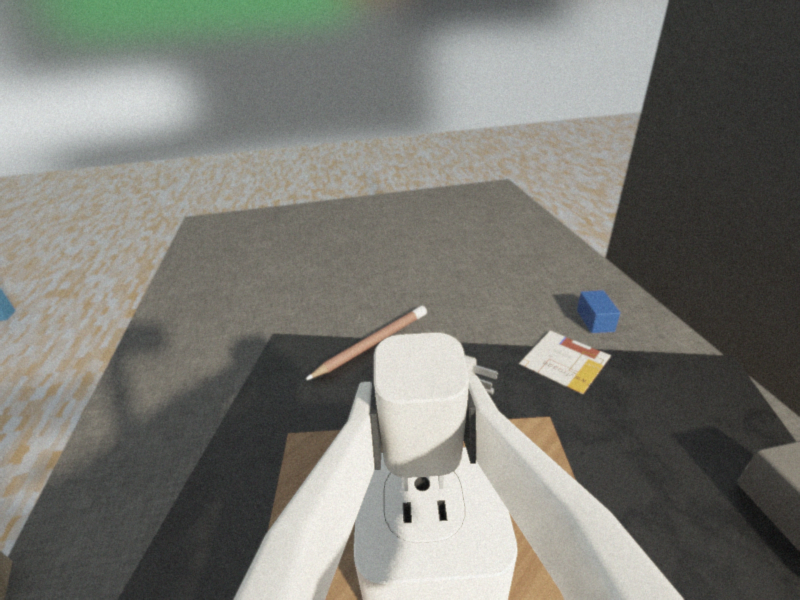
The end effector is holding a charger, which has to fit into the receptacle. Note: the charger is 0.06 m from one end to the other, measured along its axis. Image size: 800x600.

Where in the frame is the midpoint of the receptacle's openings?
x=423, y=498

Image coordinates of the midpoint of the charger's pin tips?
x=422, y=469

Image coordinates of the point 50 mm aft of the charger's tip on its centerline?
x=420, y=385

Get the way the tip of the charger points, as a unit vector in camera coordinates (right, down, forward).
[0.04, 0.77, 0.64]

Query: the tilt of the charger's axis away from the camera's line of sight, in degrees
29 degrees

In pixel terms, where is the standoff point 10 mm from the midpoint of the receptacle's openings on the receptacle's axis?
x=423, y=482

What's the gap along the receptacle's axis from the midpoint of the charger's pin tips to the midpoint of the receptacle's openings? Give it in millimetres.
5 mm

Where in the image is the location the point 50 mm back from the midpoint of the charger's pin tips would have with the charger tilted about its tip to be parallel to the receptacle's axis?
x=419, y=374

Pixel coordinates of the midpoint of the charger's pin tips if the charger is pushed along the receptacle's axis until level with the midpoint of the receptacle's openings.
x=422, y=478

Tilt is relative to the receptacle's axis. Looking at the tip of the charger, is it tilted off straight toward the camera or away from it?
Away

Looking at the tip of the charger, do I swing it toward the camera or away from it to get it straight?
Toward

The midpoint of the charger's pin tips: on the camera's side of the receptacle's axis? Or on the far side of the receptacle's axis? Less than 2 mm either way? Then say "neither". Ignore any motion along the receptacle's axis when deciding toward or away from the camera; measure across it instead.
Far side

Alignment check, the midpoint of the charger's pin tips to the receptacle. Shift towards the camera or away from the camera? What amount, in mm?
Towards, 8 mm

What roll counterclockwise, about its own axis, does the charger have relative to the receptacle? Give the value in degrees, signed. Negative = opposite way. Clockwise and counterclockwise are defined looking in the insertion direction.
0
